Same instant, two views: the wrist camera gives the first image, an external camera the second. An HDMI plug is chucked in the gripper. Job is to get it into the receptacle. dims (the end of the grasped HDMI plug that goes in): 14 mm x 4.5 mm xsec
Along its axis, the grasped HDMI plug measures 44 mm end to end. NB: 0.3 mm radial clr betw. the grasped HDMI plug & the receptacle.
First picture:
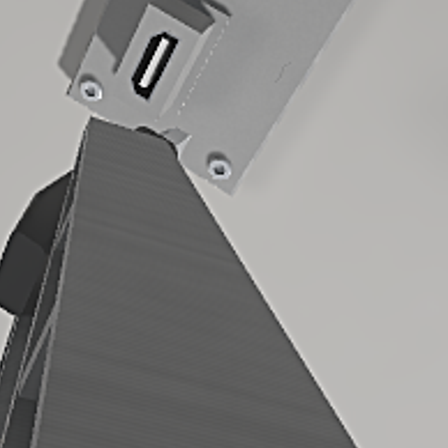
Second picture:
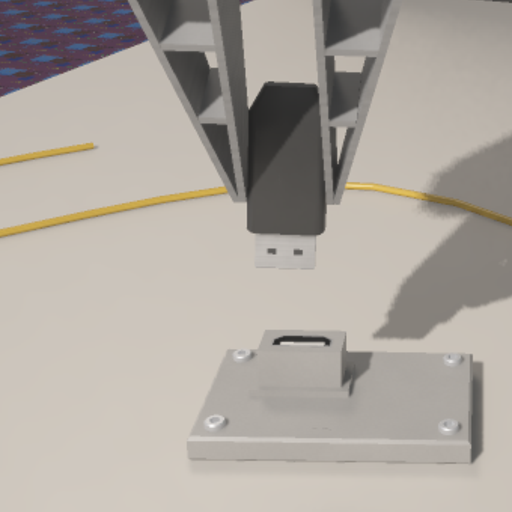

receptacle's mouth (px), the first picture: [152, 64]
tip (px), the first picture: [162, 161]
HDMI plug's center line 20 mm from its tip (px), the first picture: [107, 204]
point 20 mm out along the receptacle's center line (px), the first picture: [112, 97]
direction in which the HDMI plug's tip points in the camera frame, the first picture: [0.46, -0.34, 0.82]
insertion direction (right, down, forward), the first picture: [0.39, -0.41, 0.82]
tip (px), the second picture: [285, 265]
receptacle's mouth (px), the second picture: [302, 340]
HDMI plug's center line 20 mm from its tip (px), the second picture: [287, 185]
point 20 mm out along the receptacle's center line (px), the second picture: [301, 269]
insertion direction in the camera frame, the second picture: [-0.04, 0.96, 0.29]
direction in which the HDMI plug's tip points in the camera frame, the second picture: [-0.06, 0.98, 0.19]
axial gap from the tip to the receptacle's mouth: 27.5 mm
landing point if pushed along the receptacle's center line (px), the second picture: [288, 368]
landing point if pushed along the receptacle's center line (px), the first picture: [210, 106]
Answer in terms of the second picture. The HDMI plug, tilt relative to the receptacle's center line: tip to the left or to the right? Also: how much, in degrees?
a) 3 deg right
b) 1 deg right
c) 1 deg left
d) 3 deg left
d
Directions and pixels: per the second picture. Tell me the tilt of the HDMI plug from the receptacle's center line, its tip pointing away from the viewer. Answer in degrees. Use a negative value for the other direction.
-5
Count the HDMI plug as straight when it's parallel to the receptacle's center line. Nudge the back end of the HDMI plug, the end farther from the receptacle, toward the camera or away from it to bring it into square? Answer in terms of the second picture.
Toward the camera
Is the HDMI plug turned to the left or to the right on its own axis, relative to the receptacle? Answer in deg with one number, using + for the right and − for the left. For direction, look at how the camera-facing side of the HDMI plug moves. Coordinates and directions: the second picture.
3
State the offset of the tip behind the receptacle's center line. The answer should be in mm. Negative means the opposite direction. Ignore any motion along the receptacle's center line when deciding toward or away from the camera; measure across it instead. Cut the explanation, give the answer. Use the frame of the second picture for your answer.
-13.6
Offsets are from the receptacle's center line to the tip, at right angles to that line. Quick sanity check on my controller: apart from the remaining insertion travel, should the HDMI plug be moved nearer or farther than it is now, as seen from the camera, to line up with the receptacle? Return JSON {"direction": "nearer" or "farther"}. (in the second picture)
{"direction": "farther"}
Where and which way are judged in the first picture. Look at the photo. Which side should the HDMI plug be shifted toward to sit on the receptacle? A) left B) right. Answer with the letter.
A
